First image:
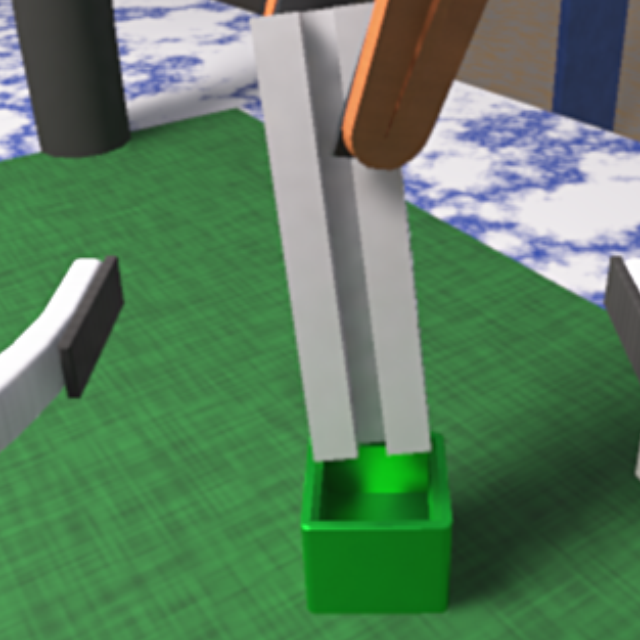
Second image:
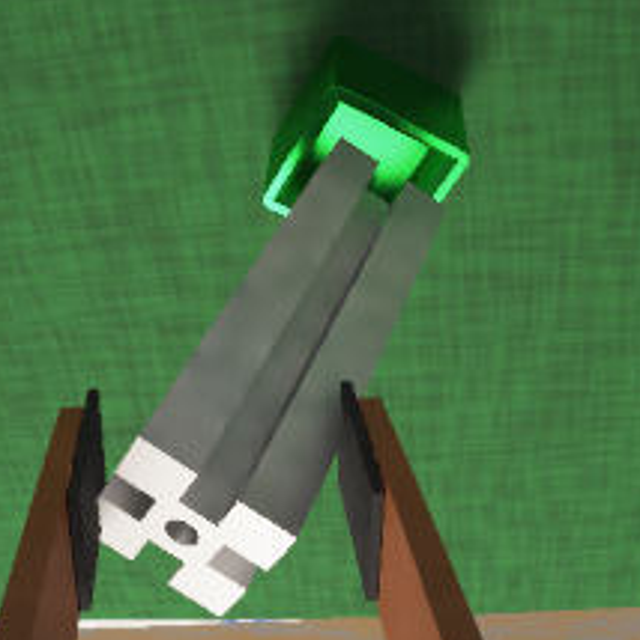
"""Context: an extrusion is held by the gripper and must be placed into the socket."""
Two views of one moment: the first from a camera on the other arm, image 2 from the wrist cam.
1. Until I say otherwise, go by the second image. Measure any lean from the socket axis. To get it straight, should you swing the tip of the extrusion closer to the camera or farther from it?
closer

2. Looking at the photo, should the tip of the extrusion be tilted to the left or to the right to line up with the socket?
To the left.

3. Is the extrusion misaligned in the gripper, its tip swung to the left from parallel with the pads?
no

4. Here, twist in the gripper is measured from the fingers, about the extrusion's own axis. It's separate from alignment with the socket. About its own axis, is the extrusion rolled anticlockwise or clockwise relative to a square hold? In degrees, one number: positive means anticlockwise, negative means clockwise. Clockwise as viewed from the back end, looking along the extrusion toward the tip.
-27

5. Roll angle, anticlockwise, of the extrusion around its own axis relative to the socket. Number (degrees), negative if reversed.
-1

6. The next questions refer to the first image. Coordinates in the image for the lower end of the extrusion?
[374, 431]

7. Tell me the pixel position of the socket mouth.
[376, 476]

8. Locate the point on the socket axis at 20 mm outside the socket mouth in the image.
[375, 419]

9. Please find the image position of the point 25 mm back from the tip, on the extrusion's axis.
[363, 344]

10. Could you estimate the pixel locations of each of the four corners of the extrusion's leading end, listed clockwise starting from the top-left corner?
[324, 414], [427, 404], [430, 450], [314, 461]

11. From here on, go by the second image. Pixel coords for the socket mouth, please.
[364, 180]

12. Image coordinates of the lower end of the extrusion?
[362, 214]

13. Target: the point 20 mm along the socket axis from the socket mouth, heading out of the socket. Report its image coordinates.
[363, 222]

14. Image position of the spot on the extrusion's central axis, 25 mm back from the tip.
[332, 268]

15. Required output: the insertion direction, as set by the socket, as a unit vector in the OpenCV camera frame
[0.11, -0.69, 0.72]

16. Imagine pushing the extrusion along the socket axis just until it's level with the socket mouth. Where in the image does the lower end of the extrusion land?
[363, 181]

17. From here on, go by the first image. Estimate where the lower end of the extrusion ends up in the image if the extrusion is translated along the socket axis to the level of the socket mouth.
[375, 476]
